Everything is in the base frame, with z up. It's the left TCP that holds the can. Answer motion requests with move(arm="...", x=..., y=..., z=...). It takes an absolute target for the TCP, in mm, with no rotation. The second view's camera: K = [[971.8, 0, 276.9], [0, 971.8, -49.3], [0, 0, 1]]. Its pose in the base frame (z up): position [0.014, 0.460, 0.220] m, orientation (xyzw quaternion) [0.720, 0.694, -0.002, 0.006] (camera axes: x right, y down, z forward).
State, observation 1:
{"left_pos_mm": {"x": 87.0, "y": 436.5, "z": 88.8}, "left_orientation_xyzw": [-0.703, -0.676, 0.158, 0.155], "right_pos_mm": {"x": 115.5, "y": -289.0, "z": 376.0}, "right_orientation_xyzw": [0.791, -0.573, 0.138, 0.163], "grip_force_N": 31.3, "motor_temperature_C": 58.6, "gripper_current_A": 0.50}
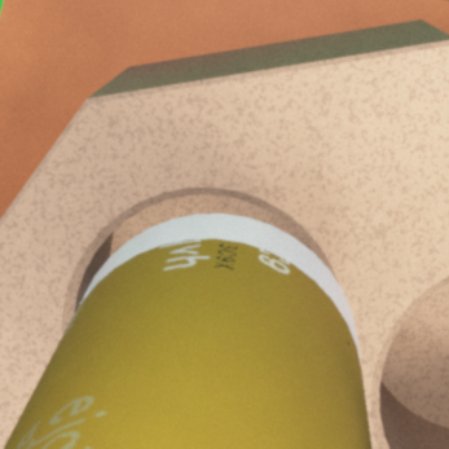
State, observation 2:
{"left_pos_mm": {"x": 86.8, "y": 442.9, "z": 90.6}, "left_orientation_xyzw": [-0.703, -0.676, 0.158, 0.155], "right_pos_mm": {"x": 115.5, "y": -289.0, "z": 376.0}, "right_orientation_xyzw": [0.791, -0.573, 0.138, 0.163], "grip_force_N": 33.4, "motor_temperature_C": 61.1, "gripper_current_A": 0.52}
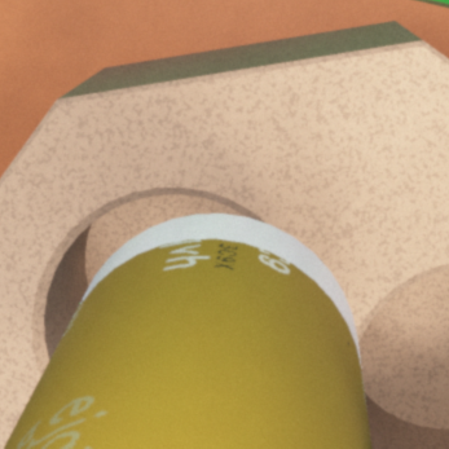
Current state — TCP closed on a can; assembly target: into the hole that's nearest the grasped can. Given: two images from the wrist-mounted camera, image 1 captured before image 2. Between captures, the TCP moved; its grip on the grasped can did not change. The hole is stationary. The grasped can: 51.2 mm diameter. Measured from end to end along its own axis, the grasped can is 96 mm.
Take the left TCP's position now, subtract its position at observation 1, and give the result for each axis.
{"x": -0.2, "y": 6.4, "z": 1.8}

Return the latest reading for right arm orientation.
[0.791, -0.573, 0.138, 0.163]
